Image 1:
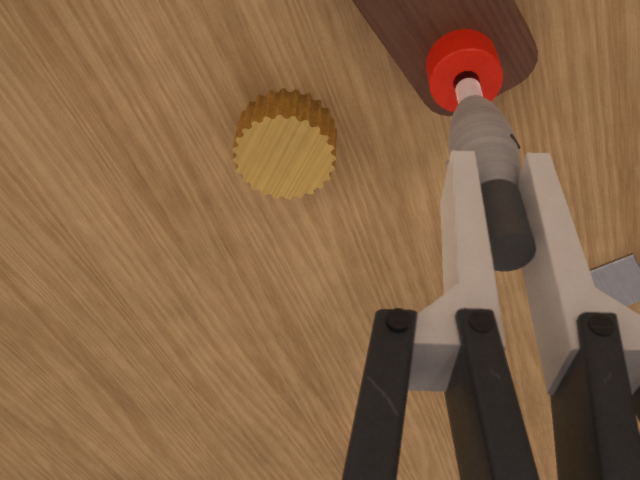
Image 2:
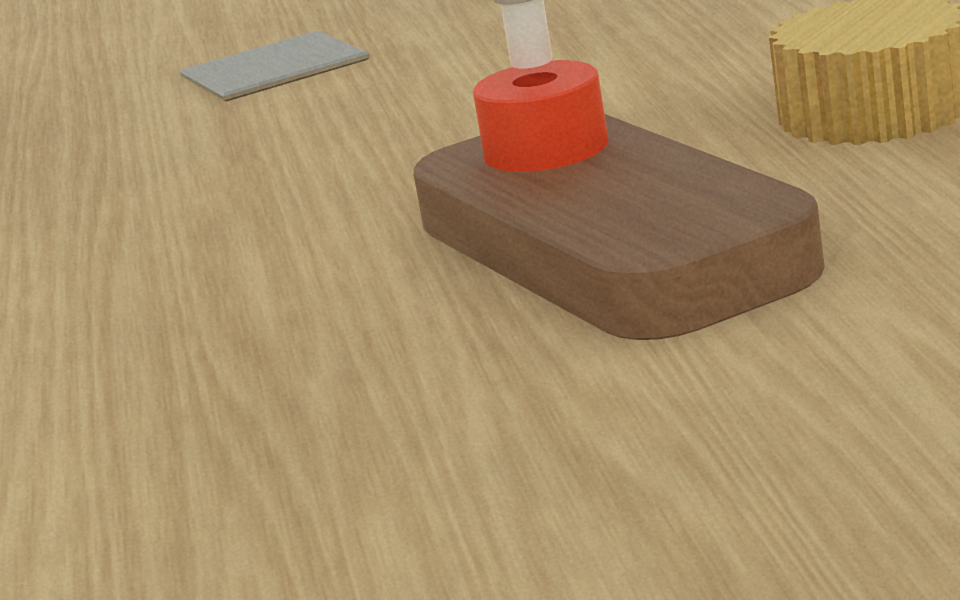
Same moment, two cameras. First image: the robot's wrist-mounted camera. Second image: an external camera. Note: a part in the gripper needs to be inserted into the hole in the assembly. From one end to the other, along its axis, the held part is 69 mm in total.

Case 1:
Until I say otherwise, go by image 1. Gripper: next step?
It's lined up and straight, so guide it straight in.
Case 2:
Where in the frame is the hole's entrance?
(466, 82)
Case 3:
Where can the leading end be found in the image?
(467, 88)
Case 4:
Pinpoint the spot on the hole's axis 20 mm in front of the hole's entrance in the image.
(475, 120)
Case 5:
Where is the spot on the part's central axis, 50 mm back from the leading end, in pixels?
(494, 197)
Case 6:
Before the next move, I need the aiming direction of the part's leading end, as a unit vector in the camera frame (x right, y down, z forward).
[0.03, -0.68, 0.73]
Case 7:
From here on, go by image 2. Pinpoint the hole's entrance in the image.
(534, 79)
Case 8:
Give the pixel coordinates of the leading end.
(531, 62)
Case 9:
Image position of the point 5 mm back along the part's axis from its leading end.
(527, 33)
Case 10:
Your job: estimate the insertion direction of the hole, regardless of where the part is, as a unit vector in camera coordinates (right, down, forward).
[0.16, 0.91, 0.38]
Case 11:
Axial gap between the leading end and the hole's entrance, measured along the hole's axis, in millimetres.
3.0 mm
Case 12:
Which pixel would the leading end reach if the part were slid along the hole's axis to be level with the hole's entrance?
(534, 79)
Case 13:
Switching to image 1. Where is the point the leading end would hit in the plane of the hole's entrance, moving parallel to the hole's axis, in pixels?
(466, 82)
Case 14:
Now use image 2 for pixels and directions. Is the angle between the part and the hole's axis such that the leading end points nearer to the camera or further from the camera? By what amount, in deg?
0 deg
